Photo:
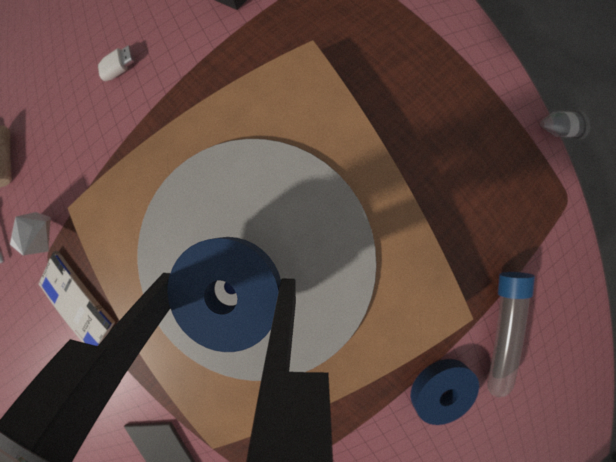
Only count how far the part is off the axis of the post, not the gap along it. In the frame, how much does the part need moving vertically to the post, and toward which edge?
0.9 mm, toward the top edge
